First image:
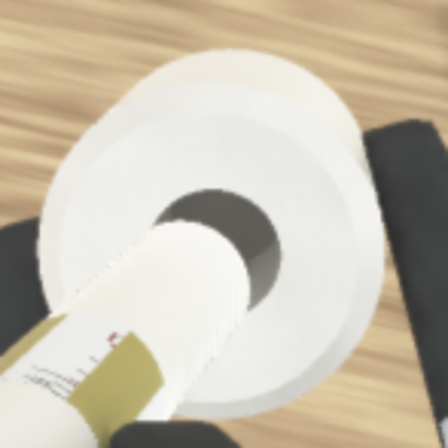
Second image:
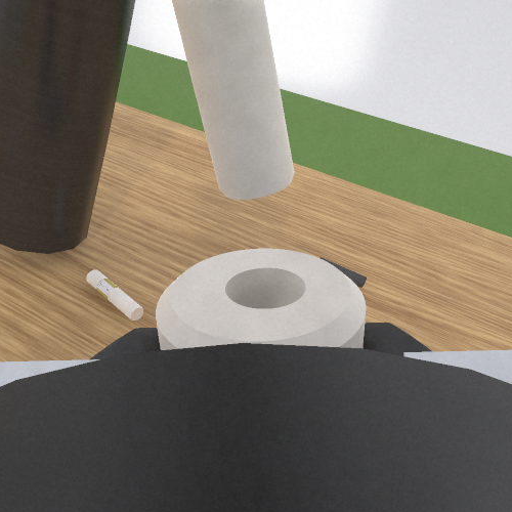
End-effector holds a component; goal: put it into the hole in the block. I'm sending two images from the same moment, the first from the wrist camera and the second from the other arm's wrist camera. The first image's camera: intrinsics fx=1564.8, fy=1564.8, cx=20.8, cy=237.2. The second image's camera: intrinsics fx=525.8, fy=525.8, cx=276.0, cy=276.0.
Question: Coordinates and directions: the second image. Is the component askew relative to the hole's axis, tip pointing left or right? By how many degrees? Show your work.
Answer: Tip at (257, 185)
20 mm back along its center line: (223, 27)
If it were straight, that would be at (252, 23)
The difference has a component of 28.6 px left
At about 8.47 px/mm, that's 28.6 / 8.47 = 3.4 mm
Its rear end leans asin(3.4 / 20) = 10° that way, so its tip points right
Answer: Right, 10 degrees
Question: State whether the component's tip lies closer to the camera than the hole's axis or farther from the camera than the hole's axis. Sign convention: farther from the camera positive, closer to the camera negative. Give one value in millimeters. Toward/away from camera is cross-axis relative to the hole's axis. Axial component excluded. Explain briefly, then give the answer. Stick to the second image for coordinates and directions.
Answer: The second image: tip at (257, 185), hole at (265, 287)
The first image: tip at (187, 282), hole at (213, 255)
Let g be the gap along the axis, d the offset away from the second image's camera, and s the offset to the right in the second image
s ≈ -0.7 mm
In the second image it looks 13.9 mm out along the axis: 0.86 g + 0.51 d = 13.9
In the first image it looks 2.7 mm out along the axis: 0.23 g - 0.81 d - 0.54 s = 2.7
Solving: g = 15.3 mm, d = 1.5 mm
Answer: +1.5
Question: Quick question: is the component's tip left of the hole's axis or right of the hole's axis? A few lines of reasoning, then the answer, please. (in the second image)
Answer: Tip at (257, 185), hole at (265, 287)
Gap along the axis ≈ 15.3 mm
Pushed straight in, it lands at (261, 282)
Its miss has a component of 4.4 px left
Scale that way ≈ 6.67 px/mm
Offset = 4.4 / 6.67 = 0.7 mm
Answer: Left
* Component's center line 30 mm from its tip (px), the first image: (67, 411)
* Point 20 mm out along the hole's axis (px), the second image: (261, 154)
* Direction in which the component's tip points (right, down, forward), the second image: [0.18, 0.86, 0.48]
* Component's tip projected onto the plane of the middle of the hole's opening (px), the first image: (201, 242)
